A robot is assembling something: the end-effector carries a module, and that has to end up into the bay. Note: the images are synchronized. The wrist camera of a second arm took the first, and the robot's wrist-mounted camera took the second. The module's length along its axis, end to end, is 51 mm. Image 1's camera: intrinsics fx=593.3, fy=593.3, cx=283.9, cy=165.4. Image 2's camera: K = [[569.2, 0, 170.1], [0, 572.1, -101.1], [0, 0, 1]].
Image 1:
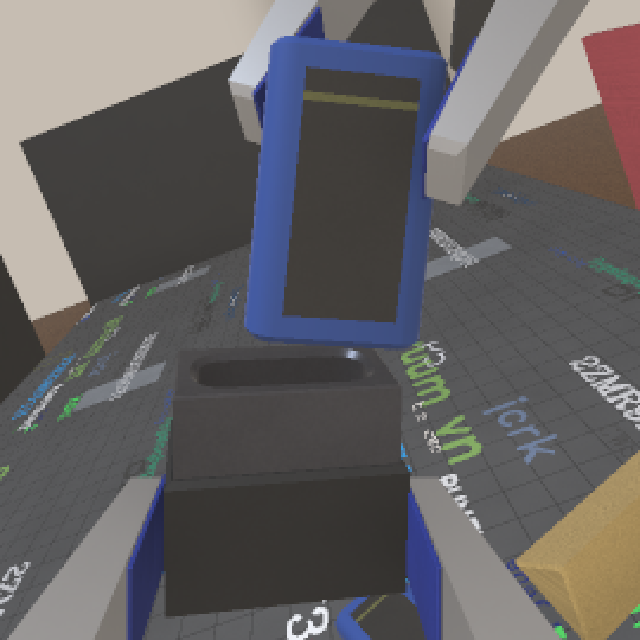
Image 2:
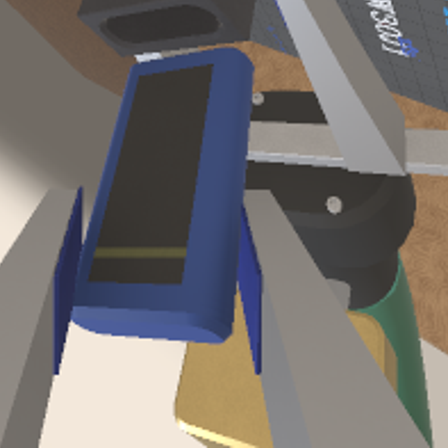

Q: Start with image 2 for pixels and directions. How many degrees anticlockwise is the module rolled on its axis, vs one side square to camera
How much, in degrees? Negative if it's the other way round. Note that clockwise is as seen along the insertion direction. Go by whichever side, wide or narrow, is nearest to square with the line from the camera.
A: 34
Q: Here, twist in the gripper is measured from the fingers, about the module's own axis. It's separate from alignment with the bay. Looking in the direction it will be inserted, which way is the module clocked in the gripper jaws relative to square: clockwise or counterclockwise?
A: Counterclockwise
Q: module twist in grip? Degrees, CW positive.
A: -31°
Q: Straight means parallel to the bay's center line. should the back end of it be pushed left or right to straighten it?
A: left
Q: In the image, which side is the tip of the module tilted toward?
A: Left
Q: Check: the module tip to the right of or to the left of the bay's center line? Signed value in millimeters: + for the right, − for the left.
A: 9.4
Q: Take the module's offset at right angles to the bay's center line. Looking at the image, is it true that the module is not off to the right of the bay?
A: No
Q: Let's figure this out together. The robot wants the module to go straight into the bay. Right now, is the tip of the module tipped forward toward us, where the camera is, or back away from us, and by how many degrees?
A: Back away from us, 5 degrees.
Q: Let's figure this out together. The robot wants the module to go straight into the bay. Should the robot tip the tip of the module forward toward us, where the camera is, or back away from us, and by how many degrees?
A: Forward toward us, 5 degrees.
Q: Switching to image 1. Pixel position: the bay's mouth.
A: [282, 366]
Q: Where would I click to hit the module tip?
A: [330, 337]
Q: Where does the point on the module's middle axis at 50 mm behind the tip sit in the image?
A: [358, 54]
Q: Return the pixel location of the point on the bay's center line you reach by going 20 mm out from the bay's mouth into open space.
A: [284, 260]
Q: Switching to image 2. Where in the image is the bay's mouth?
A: [159, 28]
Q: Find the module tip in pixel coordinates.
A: [190, 65]
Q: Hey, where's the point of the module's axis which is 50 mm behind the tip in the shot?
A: [145, 322]
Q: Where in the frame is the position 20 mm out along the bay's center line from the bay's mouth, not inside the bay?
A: [137, 106]
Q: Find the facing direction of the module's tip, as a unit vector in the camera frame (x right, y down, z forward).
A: [0.18, -0.65, 0.74]
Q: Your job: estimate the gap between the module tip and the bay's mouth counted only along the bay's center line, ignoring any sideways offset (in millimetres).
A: 7.4 mm
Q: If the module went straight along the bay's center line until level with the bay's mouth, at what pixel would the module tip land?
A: [196, 37]
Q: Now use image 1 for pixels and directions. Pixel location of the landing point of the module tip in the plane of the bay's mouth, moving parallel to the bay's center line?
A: [329, 377]
